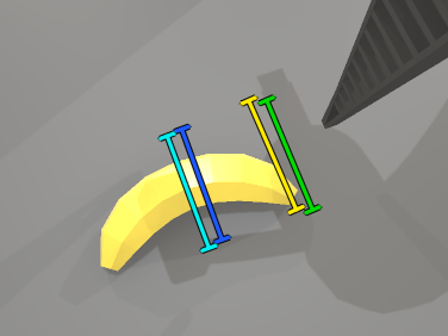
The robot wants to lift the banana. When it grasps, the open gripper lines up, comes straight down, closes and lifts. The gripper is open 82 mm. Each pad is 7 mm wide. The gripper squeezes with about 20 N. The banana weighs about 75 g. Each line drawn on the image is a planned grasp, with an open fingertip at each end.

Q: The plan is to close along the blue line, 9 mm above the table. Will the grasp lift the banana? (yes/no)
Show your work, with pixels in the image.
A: Open fingertips: [181, 129] and [221, 239]
Way in: clear.
The fingers overlap it by 20 mm from their tips.
Width at the pads: 33 mm
Once gripped, the pads press on it about 5° from head-on.
Weight: about 75 g
Center of mass: [189, 195], 12 mm horizontally from the middle of where it's gripped
The pads can hold that.
Answer: yes
